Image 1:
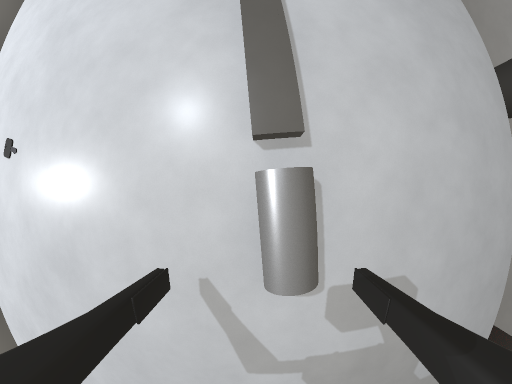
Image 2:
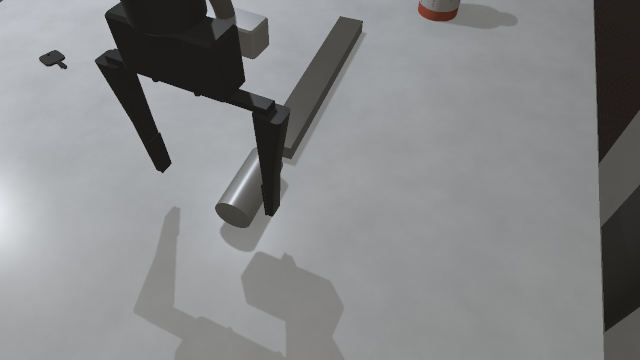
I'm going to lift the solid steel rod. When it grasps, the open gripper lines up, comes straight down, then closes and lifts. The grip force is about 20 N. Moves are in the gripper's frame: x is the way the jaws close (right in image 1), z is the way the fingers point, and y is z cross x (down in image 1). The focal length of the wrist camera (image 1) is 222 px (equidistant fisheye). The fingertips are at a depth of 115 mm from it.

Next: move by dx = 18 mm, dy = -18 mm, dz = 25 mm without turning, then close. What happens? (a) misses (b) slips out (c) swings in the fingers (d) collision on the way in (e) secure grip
e

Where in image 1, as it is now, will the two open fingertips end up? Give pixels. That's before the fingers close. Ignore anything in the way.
(206, 240) and (364, 237)

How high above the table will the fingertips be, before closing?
12 mm

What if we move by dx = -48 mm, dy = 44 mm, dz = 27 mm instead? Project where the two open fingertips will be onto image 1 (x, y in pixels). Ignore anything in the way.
(136, 307) and (269, 320)

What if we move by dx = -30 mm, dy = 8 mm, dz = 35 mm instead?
(153, 267) and (294, 273)

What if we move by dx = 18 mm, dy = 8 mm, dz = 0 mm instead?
(199, 294) and (377, 287)
